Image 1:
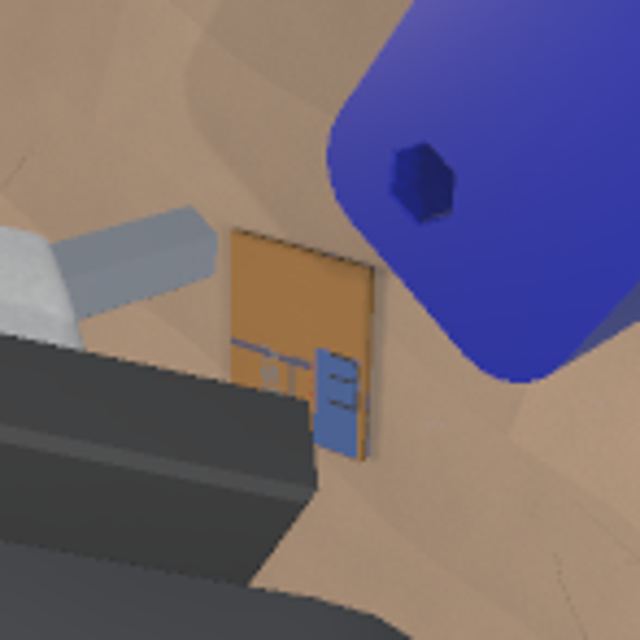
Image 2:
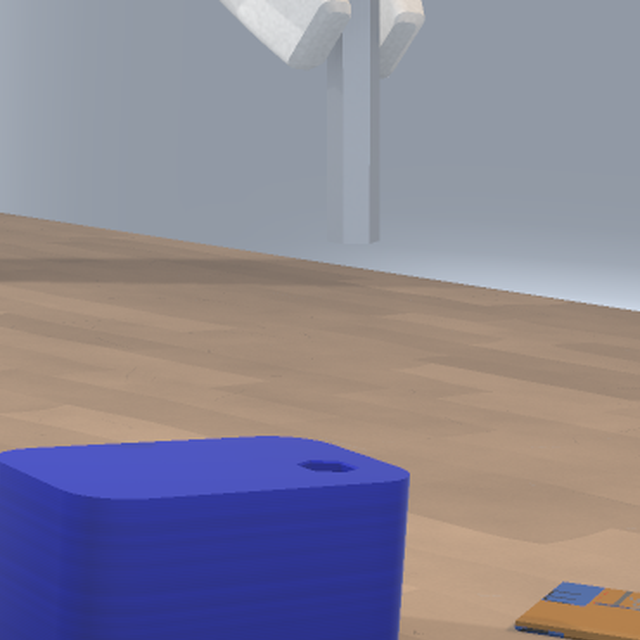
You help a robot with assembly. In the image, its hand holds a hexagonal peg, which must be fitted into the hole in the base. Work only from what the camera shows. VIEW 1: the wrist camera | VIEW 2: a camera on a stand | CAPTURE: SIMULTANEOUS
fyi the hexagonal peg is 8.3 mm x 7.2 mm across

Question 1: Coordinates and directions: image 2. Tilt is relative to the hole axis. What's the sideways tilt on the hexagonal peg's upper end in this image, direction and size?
Left, 3.7°
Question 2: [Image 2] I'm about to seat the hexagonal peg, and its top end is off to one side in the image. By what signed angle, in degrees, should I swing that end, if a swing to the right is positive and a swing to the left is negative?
3.7°
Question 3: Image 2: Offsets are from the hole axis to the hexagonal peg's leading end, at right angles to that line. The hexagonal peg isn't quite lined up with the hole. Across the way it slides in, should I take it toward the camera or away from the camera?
away
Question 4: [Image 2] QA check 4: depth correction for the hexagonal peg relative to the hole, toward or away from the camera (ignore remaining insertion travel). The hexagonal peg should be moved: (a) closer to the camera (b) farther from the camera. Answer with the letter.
b
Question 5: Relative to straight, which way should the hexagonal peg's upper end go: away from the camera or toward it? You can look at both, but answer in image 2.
Its upper end should go away from the camera.
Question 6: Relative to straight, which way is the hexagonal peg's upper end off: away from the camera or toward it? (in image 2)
Its upper end is off toward the camera.
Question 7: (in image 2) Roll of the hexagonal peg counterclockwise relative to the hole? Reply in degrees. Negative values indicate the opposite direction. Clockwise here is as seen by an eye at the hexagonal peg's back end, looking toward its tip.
4.0
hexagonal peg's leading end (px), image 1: x=188, y=245
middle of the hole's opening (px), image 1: x=421, y=184
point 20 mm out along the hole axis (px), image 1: x=313, y=224
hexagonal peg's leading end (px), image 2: x=353, y=241
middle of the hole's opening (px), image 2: x=328, y=466
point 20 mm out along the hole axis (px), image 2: x=335, y=344
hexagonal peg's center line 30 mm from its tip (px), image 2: x=353, y=47
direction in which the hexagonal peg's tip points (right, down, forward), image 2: [-0.01, 0.97, 0.23]
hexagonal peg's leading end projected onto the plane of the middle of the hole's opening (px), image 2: x=338, y=469
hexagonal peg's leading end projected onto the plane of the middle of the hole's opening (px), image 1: x=404, y=167
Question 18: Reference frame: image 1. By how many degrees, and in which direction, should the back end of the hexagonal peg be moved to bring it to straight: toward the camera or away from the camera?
4.0°, away from the camera
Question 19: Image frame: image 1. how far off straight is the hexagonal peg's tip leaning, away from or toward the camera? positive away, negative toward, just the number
+4.0°
